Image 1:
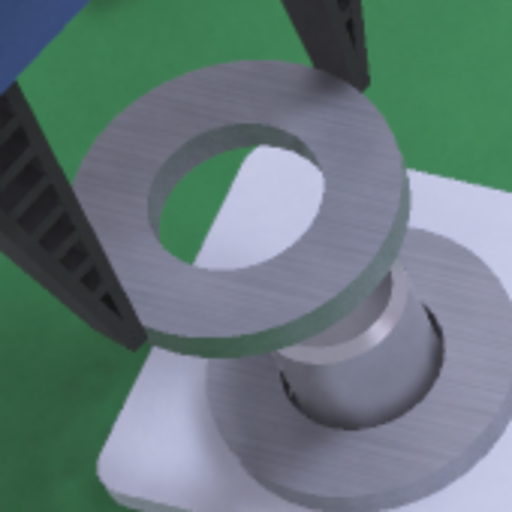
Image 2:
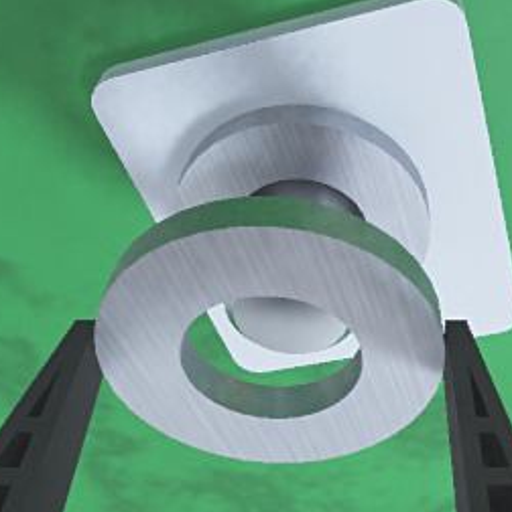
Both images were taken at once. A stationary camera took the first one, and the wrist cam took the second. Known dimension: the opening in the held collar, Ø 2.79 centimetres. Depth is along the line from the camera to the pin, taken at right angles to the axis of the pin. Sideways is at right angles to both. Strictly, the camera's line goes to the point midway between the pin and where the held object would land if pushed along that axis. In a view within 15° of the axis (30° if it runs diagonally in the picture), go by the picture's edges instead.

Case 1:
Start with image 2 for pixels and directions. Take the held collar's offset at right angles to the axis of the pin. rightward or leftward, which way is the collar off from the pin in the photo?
leftward
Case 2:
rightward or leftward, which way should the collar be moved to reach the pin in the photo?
rightward
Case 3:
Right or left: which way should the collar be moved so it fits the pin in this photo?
right
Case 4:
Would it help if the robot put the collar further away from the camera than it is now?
Yes
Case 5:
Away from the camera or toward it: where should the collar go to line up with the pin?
Away from it
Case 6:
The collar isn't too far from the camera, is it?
No, it isn't.
